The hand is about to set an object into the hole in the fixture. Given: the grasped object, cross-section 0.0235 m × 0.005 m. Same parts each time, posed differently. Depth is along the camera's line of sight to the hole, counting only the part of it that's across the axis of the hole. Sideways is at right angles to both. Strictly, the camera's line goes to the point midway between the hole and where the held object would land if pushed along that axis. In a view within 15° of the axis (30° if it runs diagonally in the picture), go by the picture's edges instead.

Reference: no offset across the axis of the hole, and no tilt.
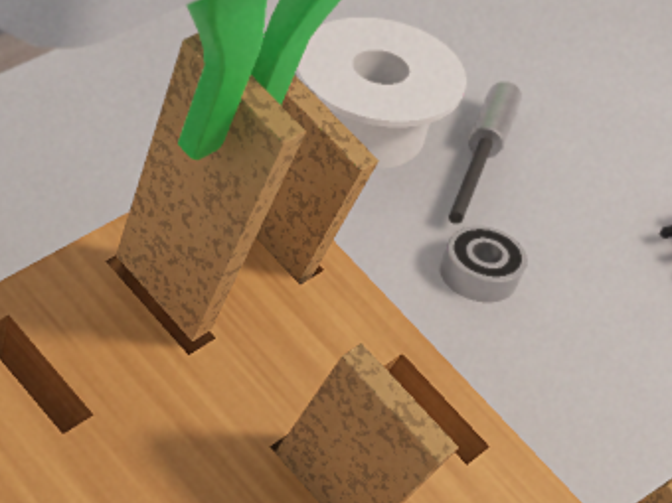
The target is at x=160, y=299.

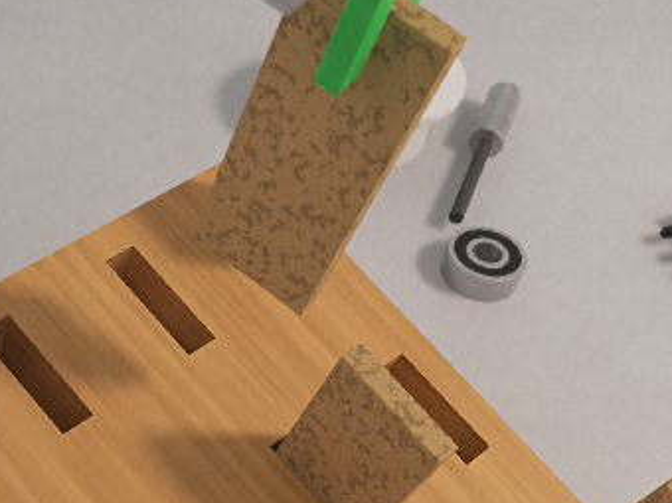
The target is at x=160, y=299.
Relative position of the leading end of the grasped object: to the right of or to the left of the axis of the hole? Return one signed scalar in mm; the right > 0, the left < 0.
13.3
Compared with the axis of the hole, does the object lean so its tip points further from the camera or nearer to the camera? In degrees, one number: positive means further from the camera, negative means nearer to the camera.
-5
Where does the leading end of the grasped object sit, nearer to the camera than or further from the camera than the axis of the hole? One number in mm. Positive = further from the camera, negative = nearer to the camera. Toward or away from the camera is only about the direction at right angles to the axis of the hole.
-6.9
